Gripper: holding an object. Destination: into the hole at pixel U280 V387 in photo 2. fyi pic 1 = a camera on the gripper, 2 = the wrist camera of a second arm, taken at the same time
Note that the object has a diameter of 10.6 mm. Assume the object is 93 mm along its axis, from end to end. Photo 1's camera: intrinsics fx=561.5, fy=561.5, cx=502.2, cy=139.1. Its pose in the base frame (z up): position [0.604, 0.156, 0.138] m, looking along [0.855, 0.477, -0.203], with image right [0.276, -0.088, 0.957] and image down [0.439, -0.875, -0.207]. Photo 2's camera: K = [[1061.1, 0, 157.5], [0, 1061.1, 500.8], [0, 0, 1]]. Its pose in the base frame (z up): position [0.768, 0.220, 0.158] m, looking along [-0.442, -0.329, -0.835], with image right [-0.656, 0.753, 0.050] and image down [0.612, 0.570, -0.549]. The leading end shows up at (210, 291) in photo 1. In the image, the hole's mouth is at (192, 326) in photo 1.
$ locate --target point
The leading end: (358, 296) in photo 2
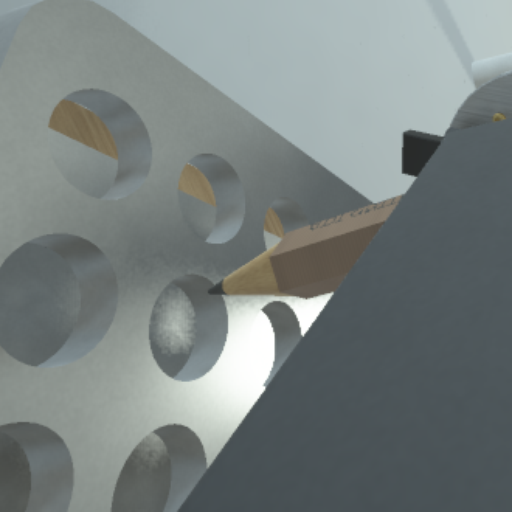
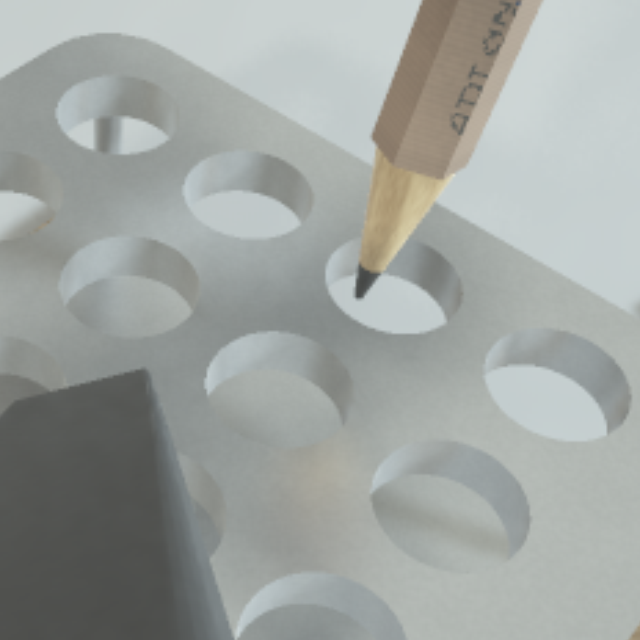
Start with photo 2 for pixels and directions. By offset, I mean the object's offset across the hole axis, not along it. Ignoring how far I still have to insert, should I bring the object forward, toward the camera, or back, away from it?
I should bring it forward.
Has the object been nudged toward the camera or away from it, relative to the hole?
Away from it
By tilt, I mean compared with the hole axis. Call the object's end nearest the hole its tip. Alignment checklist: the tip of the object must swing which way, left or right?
right
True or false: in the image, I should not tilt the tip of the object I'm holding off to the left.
True
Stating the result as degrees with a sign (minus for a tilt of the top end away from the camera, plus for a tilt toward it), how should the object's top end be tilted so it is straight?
+11°
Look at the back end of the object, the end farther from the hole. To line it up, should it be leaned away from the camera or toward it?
Toward it
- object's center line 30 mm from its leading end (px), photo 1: (351, 249)
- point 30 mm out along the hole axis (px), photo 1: (340, 301)
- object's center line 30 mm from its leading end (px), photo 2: (459, 53)
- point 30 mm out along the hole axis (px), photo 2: (323, 198)
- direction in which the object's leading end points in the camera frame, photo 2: [-0.19, 0.66, 0.73]
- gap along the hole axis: 11.2 mm
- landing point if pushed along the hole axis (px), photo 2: (340, 358)
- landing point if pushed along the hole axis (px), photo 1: (155, 301)
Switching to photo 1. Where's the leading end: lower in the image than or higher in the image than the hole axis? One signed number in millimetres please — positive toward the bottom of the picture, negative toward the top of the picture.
-5.3
